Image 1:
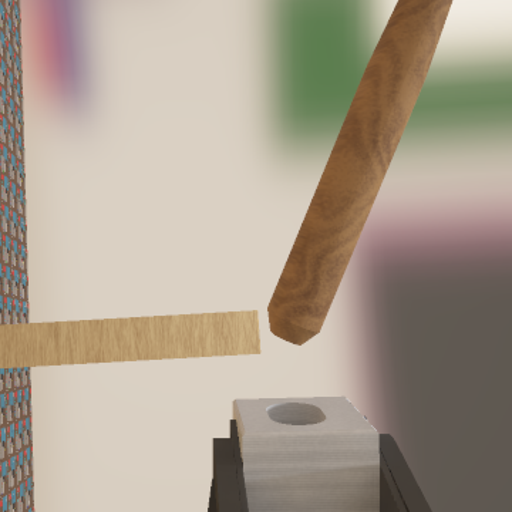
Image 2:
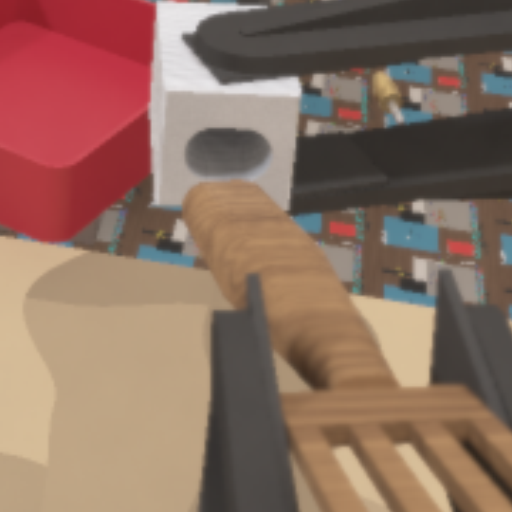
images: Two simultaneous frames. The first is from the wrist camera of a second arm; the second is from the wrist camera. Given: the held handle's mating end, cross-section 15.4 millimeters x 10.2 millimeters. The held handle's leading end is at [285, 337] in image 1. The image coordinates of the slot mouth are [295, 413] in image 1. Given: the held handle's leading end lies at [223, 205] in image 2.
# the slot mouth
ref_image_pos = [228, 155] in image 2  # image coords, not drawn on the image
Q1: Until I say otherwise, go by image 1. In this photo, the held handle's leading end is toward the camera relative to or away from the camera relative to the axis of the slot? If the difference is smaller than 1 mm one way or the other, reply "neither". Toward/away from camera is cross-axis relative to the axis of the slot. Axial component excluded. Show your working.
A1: Image 1: leading end at [285, 337], slot at [295, 413]
Image 2: leading end at [223, 205], slot at [228, 155]
Let g be the gap along the axis, d the offset away from image 1's camera, and s the offset to the right in image 1
s ≈ -1.8 mm
In image 1 it looks 15.1 mm out along the axis: 0.96 g + 0.27 d = 15.1
In image 2 it looks -2.3 mm across the axis (right is positive): -0.93 d + 0.36 s = -2.3
Solving: g = 15.2 mm, d = 1.8 mm
Answer: away
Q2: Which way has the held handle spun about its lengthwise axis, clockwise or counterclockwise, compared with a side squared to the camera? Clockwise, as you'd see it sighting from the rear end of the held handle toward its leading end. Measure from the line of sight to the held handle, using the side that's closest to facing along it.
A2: counterclockwise
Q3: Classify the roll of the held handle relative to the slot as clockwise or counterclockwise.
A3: counterclockwise
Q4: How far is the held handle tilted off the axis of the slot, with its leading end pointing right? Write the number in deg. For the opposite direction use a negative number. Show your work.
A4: Leading end at [285, 337]
50 mm back along its center line: [380, 107]
If it were straight, that would be at [281, 90]
The difference has a component of 99.8 px right
At about 5.09 px/mm, that's 99.8 / 5.09 = 19.6 mm
Its rear end leans asin(19.6 / 50) = 23° that way, so its leading end points left
Answer: -23
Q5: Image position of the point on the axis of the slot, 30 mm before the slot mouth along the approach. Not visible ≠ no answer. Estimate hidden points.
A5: [293, 265]
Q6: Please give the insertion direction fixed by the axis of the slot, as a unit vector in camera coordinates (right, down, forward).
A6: [0.02, 1.00, 0.05]
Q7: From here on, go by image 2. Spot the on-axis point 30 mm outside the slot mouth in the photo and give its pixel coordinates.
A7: [242, 247]
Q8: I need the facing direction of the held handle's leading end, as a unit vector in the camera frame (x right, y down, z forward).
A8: [-0.06, 0.03, 1.00]
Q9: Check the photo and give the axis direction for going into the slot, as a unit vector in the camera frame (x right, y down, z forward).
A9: [-0.02, -0.37, 0.93]
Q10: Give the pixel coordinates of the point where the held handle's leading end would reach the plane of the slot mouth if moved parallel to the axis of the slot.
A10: [216, 161]
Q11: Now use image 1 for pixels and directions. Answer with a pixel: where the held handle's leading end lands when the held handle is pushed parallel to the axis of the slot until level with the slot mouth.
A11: [286, 410]
